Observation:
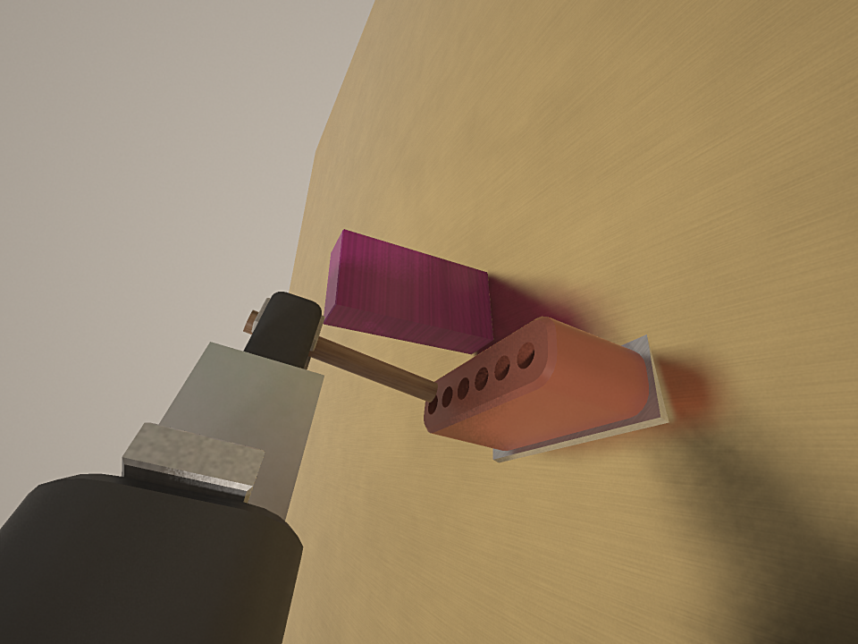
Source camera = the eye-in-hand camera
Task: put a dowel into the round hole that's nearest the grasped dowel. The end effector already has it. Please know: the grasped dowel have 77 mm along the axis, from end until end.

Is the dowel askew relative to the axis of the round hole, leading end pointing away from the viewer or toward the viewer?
Toward

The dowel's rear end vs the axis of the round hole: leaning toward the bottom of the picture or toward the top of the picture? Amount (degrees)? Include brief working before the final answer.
Leading end at [432, 392]
50 mm back along its center line: [318, 348]
If it were straight, that would be at [315, 359]
The difference has a component of 12.0 px toward the top of the picture
At about 2.67 px/mm, that's 12.0 / 2.67 = 4.5 mm
Its rear end leans asin(4.5 / 50) = 5° that way, so its leading end points toward the bottom of the picture
So: 5° up

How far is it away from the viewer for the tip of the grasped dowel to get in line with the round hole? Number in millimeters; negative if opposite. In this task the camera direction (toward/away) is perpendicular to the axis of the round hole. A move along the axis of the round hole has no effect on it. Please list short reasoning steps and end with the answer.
Leading end at [432, 392], round hole at [447, 396]
Gap along the axis ≈ 5.4 mm
Pushed straight in, it lands at [443, 395]
Its miss has a component of 3.5 px away from the viewer
Scale that way ≈ 1.05 px/mm
Offset = 3.5 / 1.05 = 3.3 mm
So: -3.3
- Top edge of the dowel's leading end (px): [436, 382]
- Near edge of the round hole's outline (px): [451, 398]
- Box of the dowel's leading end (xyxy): [427, 382, 437, 402]
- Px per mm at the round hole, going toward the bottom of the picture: 2.5
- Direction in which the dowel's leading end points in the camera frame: [0.87, 0.39, 0.29]
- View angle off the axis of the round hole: 64°
